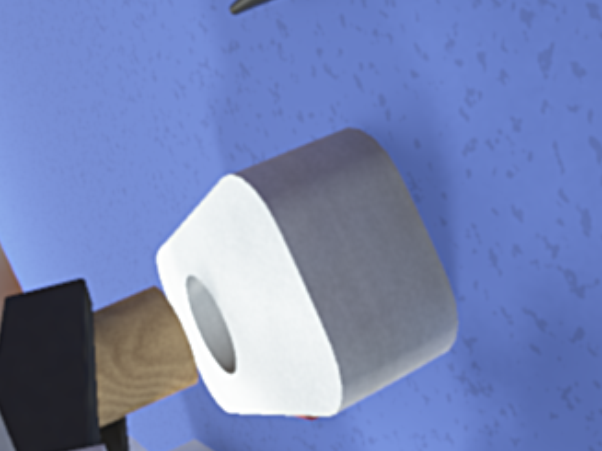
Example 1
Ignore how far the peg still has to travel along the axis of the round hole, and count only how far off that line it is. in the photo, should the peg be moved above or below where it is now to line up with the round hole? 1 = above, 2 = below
2
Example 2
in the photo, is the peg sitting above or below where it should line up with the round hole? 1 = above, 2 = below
1
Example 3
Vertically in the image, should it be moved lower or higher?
Lower
